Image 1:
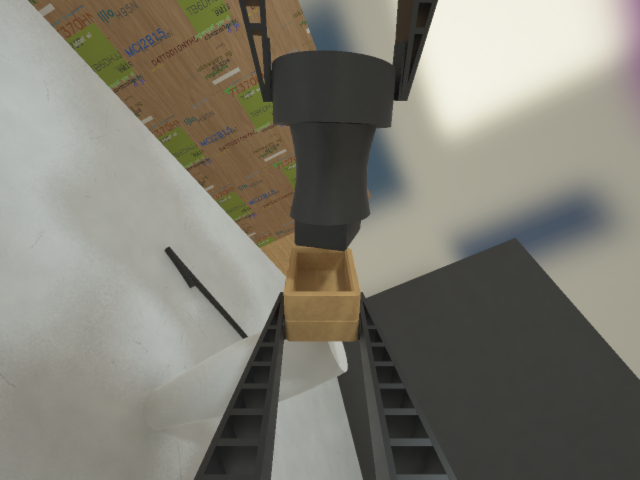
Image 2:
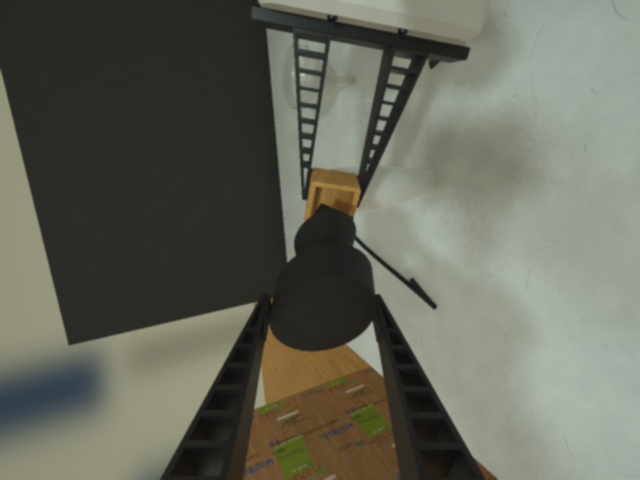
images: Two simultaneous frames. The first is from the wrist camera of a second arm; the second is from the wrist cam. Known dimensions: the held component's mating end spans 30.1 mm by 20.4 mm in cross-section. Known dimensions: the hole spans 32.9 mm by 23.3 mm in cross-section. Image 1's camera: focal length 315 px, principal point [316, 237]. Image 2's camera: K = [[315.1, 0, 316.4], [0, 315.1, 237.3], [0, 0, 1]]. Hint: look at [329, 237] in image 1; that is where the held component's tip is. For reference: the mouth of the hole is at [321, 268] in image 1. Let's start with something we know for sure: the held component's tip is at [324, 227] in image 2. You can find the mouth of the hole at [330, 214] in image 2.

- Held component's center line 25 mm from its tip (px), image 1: [332, 178]
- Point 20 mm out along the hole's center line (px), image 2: [331, 231]
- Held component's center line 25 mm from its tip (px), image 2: [323, 256]
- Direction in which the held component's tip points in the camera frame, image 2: [0.05, -0.65, 0.76]
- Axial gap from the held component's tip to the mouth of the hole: 14.1 mm
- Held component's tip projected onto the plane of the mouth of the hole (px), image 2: [324, 215]
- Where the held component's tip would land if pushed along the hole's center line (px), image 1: [329, 266]
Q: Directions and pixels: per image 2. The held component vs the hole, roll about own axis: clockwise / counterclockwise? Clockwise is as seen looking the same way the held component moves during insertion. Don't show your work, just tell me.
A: Clockwise
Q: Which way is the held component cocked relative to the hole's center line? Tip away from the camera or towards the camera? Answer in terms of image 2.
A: Towards
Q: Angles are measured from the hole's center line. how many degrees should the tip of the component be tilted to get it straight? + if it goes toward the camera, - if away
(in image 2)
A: -7.4°
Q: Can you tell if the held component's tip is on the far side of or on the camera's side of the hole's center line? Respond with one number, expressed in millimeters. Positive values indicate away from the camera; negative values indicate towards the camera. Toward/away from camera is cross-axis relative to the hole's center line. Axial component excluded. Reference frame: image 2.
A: 0.4
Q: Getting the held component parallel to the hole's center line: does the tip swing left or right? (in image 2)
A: Left
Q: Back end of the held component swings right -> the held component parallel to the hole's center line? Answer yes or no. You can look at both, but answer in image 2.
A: Yes
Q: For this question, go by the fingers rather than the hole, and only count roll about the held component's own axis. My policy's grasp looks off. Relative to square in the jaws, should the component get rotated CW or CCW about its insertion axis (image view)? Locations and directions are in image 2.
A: CCW
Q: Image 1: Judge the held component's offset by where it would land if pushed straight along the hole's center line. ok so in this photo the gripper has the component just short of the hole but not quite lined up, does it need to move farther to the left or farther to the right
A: farther to the left
